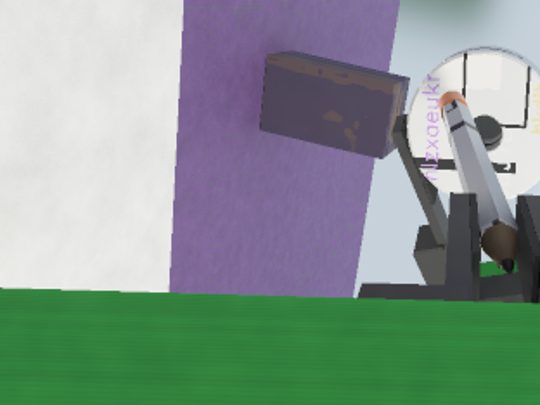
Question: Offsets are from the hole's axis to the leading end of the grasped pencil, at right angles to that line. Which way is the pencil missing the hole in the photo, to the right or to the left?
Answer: It's missing it to the left.
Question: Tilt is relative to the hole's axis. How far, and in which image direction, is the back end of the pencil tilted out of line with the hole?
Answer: 11.4° to the right
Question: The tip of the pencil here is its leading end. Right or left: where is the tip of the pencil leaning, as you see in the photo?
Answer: left
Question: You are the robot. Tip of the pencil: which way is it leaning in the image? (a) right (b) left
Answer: b
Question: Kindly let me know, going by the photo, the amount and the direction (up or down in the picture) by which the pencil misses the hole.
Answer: Up, 12.1 mm
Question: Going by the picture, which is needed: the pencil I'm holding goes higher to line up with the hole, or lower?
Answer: lower
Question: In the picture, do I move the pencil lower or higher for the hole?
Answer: Move it lower in the picture.
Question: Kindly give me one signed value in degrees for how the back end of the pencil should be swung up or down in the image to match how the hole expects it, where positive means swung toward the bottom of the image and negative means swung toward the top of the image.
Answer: -6.9°
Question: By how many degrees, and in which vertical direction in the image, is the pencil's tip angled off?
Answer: 6.9° up
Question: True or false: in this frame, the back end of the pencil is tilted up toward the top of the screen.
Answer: False
